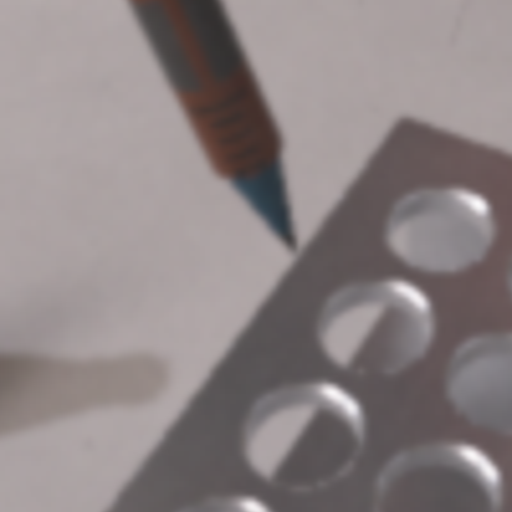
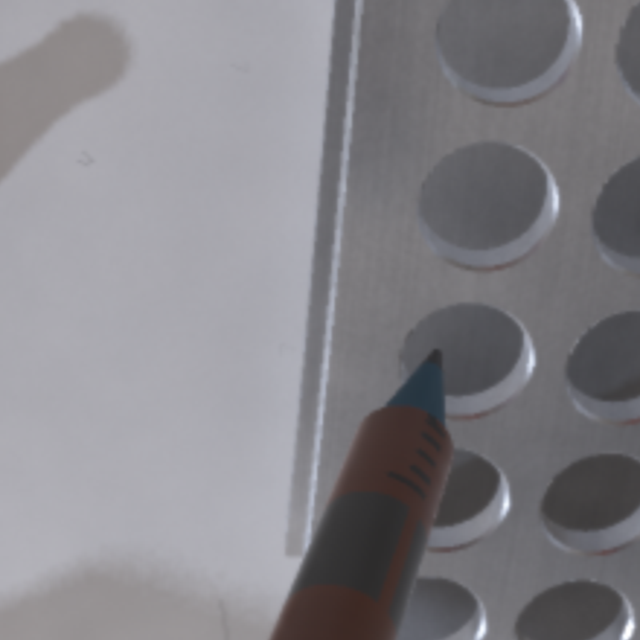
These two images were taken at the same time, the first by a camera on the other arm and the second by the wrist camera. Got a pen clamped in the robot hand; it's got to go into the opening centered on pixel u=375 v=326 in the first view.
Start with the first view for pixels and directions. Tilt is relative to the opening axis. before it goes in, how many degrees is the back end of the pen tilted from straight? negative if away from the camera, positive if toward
-6°
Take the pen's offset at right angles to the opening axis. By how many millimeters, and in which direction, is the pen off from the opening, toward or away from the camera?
2.4 mm toward the camera
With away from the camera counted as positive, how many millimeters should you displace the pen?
2.4 mm
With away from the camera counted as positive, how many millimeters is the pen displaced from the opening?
-2.4 mm
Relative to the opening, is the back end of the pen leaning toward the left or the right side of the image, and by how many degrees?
Toward the left side, 14 degrees
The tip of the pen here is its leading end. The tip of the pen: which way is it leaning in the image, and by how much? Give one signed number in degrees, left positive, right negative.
-14°
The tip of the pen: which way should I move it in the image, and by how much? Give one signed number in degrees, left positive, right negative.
14°
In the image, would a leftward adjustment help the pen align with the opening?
No
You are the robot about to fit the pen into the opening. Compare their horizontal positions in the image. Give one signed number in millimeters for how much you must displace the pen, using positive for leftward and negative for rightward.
-10.0 mm
